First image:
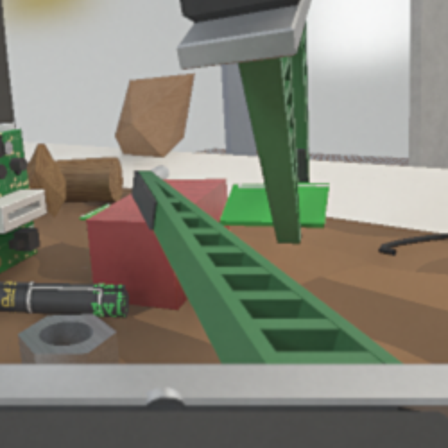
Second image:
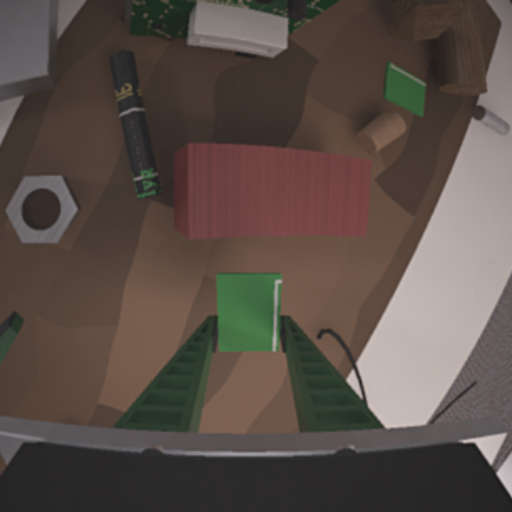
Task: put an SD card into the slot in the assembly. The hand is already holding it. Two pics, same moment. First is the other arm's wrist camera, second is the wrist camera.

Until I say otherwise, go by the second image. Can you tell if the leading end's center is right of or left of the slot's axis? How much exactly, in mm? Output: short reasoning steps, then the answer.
Leading end at [249, 273], slot at [236, 45]
Gap along the axis ≈ 85.9 mm
Pushed straight in, it lands at [262, 46]
Its miss has a component of 25.2 px right
Scale that way ≈ 2.84 px/mm
Offset = 25.2 / 2.84 = 8.9 mm
Answer: Right, 8.9 mm

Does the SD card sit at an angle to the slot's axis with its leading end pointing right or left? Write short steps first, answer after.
Leading end at [249, 273]
30 mm back along its center line: [249, 346]
If it were straight, that would be at [245, 346]
The difference has a component of 4.0 px right
At about 2.5 px/mm, that's 4.0 / 2.5 = 1.6 mm
Its rear end leans asin(1.6 / 30) = 3° that way, so its leading end points left
Answer: Left

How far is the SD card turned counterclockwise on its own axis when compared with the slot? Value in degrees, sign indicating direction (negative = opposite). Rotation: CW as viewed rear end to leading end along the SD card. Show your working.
Across its leading end, its midline runs from [216, 273] to [281, 273]
Matched to the slot, that would run from [217, 276] to [278, 270]
So it's rolled about 21° counterclockwise
Answer: 21
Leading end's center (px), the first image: [226, 203]
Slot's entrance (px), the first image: [25, 210]
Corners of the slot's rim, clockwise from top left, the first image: [8, 214], [40, 200], [41, 207], [9, 221]
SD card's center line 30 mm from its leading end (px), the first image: [320, 204]
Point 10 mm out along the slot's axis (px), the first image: [43, 211]
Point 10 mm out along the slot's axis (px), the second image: [235, 68]
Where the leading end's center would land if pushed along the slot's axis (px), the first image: [35, 200]

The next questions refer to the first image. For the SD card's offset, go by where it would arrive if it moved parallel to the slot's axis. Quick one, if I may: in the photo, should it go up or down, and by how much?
Down, 4.9 mm

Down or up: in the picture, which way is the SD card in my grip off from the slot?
up
